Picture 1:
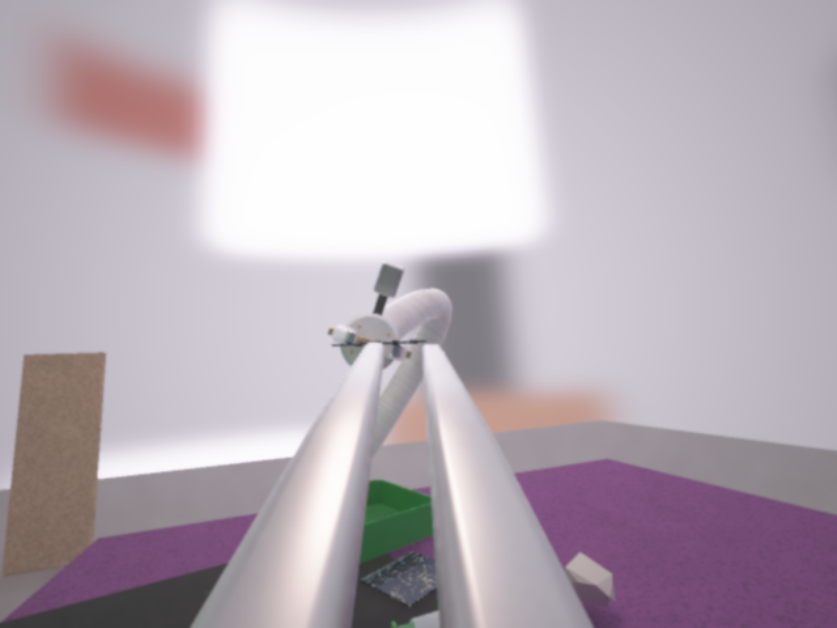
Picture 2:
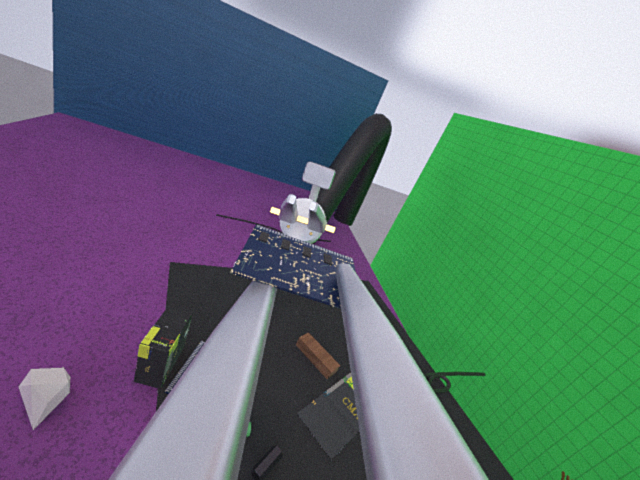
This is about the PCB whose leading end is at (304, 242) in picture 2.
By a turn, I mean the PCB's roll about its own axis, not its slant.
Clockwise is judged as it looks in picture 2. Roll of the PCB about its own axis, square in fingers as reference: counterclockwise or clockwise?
clockwise

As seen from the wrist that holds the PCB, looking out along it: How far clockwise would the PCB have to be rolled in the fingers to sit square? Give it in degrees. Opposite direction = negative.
-19.1

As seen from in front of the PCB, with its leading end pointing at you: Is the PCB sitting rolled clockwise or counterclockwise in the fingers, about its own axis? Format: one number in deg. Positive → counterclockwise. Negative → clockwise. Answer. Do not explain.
19.1

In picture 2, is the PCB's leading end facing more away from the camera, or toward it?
away

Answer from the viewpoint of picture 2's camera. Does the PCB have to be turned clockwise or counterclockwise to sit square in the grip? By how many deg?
19.1° counterclockwise
